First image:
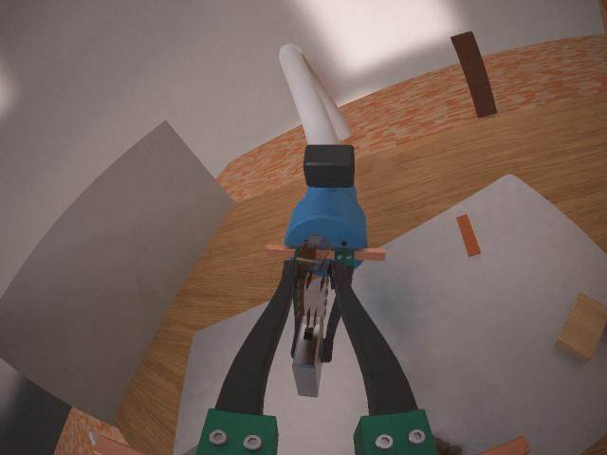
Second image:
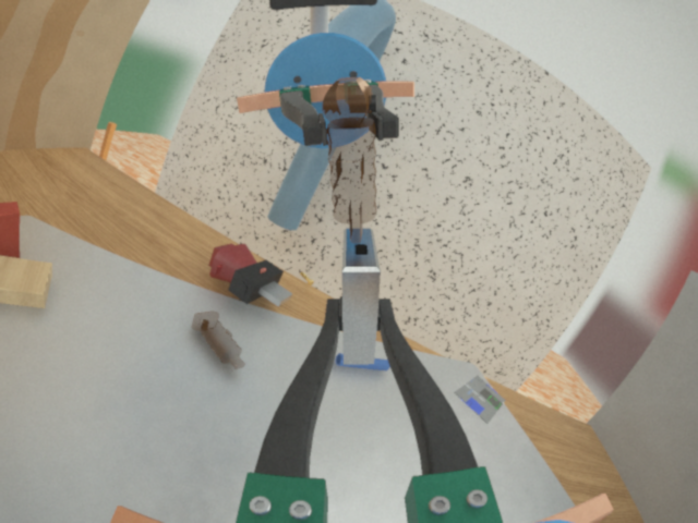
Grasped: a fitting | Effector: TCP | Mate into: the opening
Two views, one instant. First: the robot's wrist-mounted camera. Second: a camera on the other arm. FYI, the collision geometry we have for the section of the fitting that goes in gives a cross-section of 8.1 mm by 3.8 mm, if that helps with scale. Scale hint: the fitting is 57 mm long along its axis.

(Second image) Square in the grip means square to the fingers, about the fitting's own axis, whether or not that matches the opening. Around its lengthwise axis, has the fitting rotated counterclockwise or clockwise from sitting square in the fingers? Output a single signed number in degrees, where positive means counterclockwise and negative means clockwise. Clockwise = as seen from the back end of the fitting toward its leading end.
-16
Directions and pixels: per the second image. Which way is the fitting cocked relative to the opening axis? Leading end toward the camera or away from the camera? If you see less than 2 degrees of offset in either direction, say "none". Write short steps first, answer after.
If it were straight, the fitting would be seen about 66° from end-on
It's seen about 56° from end-on
Its back end leans 66 - 56 = 10° toward the camera, so its leading end points away from the camera
=> away
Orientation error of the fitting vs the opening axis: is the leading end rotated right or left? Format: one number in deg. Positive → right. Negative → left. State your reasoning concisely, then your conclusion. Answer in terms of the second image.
Leading end at [356, 237]
50 mm back along its center line: [349, 100]
If it were straight, that would be at [357, 98]
The difference has a component of 7.7 px left
At about 3.23 px/mm, that's 7.7 / 3.23 = 2.4 mm
Its back end leans asin(2.4 / 50) = 3° that way, so its leading end points right
=> 3
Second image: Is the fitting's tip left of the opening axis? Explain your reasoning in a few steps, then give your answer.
Leading end at [356, 237], opening at [361, 249]
Gap along the axis ≈ 5.2 mm
Pushed straight in, it lands at [356, 249]
Its miss has a component of 4.7 px left
Scale that way ≈ 2.63 px/mm
Offset = 4.7 / 2.63 = 1.8 mm
=> yes
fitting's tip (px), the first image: [311, 328]
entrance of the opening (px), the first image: [308, 333]
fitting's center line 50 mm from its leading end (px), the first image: [314, 252]
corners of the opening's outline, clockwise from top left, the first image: [305, 327], [313, 327], [311, 340], [303, 339]
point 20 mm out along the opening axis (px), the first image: [306, 312]
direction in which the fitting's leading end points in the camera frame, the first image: [-0.02, 0.92, 0.39]
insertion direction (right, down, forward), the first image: [0.06, 0.84, 0.54]
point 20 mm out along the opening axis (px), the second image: [362, 198]
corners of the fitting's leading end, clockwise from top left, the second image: [353, 231], [362, 231], [360, 243], [350, 243]
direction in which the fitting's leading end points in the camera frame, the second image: [0.05, 0.78, 0.63]
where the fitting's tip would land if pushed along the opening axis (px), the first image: [311, 333]
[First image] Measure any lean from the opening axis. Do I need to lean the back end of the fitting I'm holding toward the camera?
Yes.
